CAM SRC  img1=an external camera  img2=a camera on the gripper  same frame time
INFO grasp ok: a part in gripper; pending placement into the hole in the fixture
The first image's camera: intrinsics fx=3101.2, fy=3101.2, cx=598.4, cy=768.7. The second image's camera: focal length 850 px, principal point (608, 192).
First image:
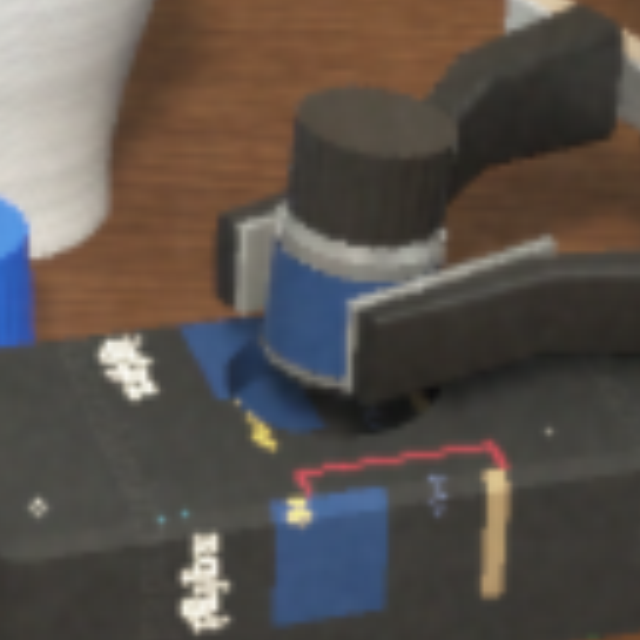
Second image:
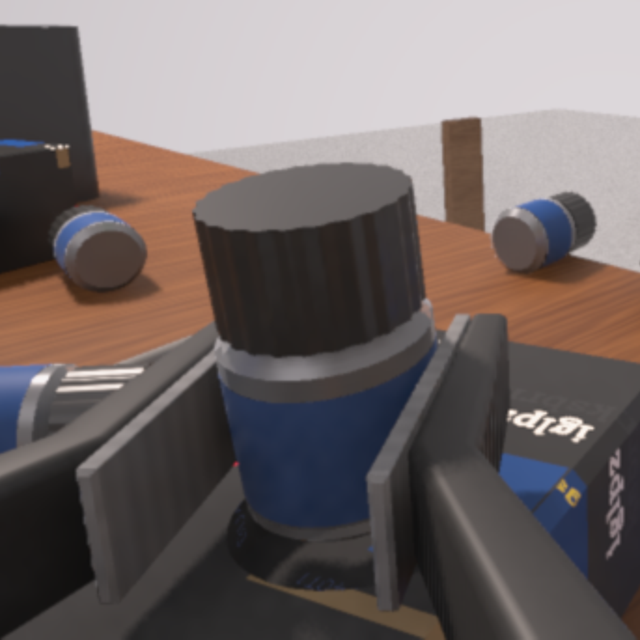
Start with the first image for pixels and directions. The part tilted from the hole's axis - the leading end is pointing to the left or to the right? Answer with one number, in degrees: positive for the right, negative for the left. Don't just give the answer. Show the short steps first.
Leading end at (341, 363)
30 mm back along its center line: (374, 146)
If it were straight, that would be at (346, 149)
The difference has a component of 27.8 px to the right
At about 8.3 px/mm, that's 27.8 / 8.3 = 3.3 mm
Its back end leans asin(3.3 / 30) = 6° that way, so its leading end points to the left
So: -6
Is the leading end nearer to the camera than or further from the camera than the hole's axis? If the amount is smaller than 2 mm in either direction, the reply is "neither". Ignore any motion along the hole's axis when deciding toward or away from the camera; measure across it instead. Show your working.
The first image: leading end at (341, 363), hole at (333, 378)
The second image: leading end at (353, 486), hole at (365, 506)
Let g be the gap along the axis, d the offset away from the first image's camera, and s the offset to the right in the first image
s ≈ 0.9 mm
In the first image it looks 1.9 mm out along the axis: 0.85 g + 0.53 d = 1.9
In the second image it looks 2.2 mm out along the axis: 0.86 g - 0.44 d - 0.27 s = 2.2
Solving: g = 2.6 mm, d = -0.5 mm
So: neither
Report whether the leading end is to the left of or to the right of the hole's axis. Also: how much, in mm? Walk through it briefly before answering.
Leading end at (341, 363), hole at (333, 378)
Gap along the axis ≈ 2.6 mm
Pushed straight in, it lands at (340, 380)
Its miss has a component of 7.3 px to the right
Scale that way ≈ 7.89 px/mm
Offset = 7.3 / 7.89 = 0.9 mm
So: 0.9 mm right
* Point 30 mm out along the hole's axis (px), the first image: (338, 166)
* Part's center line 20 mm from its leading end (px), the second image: (326, 318)
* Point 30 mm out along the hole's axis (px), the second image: (346, 238)
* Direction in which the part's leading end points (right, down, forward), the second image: [0.04, 0.95, 0.32]
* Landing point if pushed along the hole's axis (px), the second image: (354, 507)
